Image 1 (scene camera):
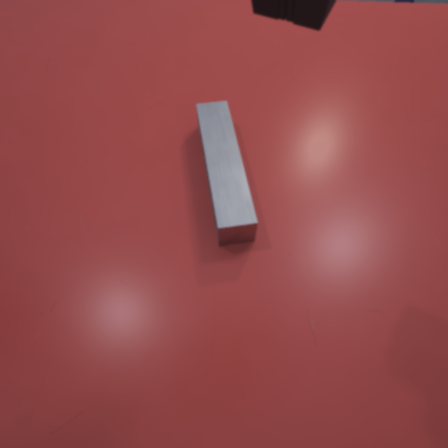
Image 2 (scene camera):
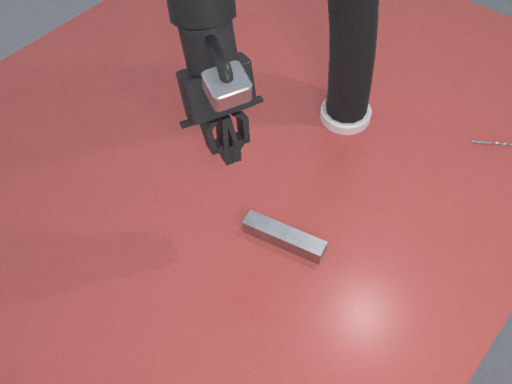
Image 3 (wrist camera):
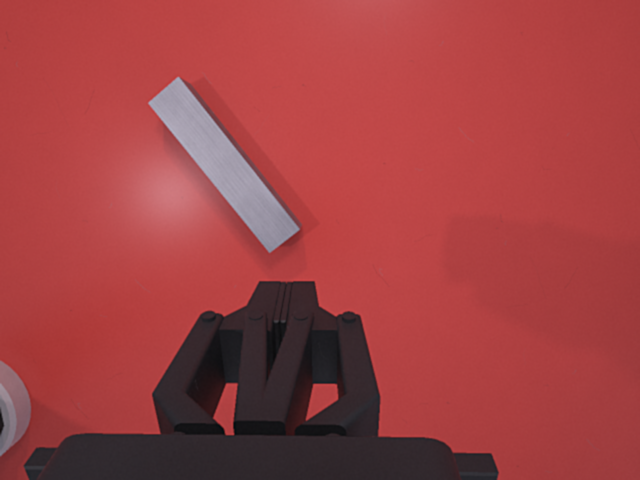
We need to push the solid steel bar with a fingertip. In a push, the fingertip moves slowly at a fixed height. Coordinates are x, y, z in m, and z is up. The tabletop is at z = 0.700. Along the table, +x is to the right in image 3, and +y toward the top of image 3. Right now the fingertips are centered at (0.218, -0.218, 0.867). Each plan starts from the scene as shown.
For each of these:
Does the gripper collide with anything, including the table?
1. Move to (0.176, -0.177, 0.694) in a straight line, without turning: Yes
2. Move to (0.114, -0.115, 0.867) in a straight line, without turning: No
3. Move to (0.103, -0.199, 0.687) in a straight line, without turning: Yes
